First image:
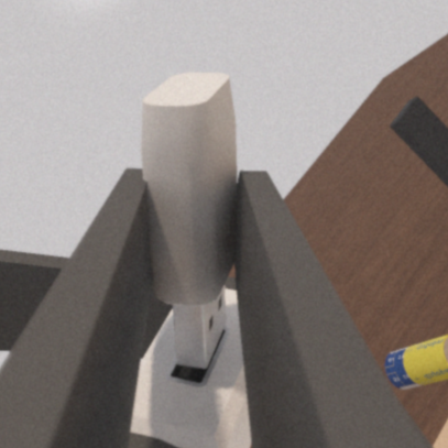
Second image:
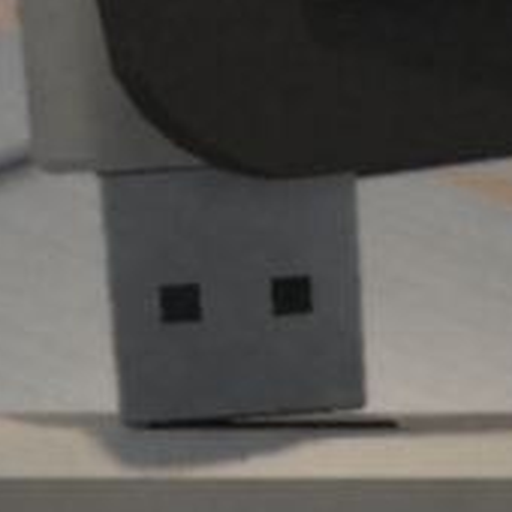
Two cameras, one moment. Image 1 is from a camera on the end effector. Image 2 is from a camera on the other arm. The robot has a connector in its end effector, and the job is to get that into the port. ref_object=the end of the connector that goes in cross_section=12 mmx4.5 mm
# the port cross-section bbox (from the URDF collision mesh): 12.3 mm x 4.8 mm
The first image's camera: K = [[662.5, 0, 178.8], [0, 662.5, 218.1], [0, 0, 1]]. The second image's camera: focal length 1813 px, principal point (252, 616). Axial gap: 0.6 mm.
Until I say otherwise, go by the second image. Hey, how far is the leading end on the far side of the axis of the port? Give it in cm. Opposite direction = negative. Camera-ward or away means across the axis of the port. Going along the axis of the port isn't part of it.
+0.01

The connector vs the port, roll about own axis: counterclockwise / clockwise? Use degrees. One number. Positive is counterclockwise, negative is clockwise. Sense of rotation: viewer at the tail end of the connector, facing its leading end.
+3

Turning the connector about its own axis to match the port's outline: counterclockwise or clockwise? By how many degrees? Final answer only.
3 deg clockwise

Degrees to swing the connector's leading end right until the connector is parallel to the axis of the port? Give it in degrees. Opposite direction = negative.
-4

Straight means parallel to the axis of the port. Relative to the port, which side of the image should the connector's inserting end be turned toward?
Left

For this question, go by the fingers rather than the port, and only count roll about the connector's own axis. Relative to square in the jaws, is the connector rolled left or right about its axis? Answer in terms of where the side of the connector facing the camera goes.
left

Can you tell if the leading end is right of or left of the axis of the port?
left

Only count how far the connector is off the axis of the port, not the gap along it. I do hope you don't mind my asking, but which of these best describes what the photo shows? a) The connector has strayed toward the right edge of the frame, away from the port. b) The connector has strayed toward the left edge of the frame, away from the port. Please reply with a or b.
b

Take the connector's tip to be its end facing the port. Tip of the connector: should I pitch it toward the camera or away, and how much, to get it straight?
Toward, 3°

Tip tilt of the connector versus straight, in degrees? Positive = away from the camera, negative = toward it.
+3°

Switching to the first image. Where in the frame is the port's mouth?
(199, 352)

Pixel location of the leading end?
(202, 342)

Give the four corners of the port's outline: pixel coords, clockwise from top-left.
(197, 323), (226, 330), (201, 384), (169, 376)

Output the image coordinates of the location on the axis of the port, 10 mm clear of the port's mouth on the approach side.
(198, 298)

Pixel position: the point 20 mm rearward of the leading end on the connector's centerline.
(195, 223)

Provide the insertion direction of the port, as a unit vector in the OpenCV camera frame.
[0.03, 0.86, 0.50]

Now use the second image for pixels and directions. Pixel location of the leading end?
(242, 412)

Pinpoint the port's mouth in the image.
(272, 424)

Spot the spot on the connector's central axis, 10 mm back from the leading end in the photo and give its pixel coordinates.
(227, 205)

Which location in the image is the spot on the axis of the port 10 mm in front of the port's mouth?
(273, 217)

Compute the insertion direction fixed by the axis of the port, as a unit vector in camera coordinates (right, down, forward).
[0.00, 0.98, 0.20]

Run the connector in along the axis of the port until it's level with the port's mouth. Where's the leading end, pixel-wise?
(242, 424)

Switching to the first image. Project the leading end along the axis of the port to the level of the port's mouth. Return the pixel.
(202, 345)

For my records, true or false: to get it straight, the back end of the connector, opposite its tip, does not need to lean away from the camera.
True

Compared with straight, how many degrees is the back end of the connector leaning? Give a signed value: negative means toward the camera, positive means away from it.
+5°
